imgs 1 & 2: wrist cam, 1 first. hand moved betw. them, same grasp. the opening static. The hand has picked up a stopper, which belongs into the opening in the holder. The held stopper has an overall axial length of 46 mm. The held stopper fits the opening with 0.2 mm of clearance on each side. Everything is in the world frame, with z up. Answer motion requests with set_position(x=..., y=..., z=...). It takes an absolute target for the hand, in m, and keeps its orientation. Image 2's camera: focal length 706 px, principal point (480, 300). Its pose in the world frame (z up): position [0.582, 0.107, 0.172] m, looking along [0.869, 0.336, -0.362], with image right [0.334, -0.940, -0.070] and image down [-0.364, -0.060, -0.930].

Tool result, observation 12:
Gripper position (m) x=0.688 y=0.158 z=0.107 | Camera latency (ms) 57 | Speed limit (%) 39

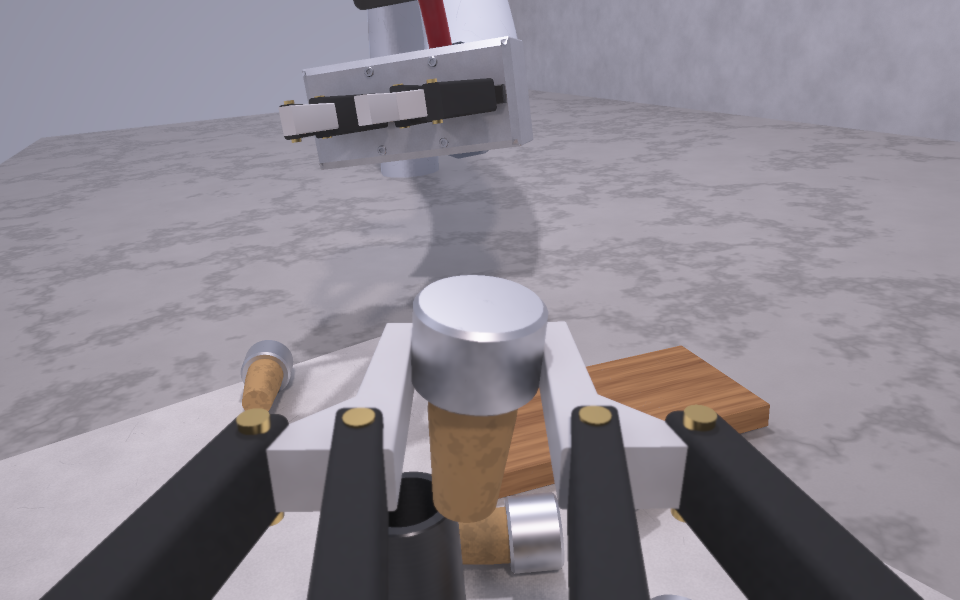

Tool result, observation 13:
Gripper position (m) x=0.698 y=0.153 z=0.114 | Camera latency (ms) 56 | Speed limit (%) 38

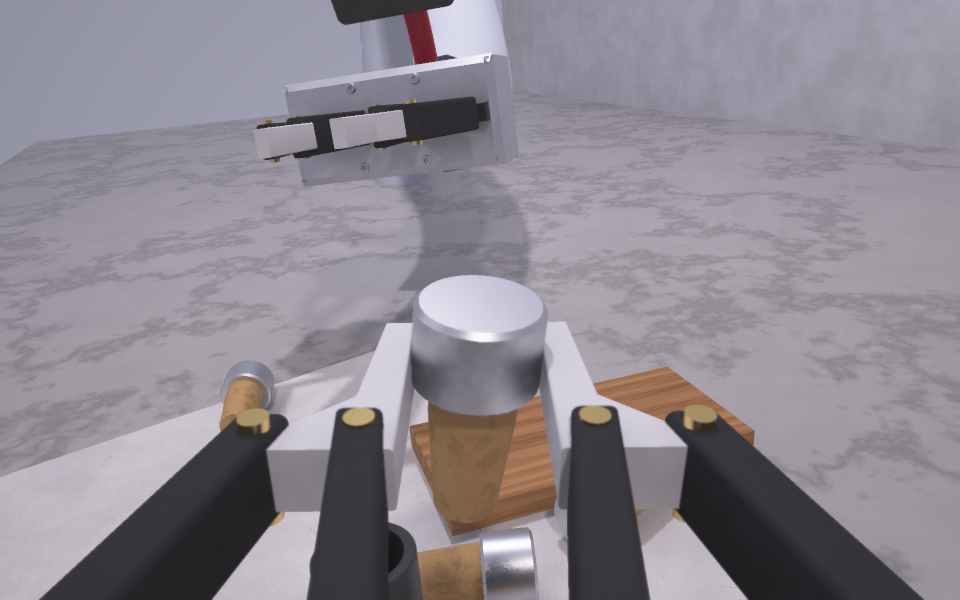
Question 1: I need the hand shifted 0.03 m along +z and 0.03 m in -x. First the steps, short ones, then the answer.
Now at x=0.698 y=0.153 z=0.114
Move by x=-0.030 y=0.000 z=0.030
x: 0.698 - 0.030 = 0.668
y: 0.153 + 0.000 = 0.153
z: 0.114 + 0.030 = 0.144
So: set_position(x=0.668, y=0.153, z=0.144)
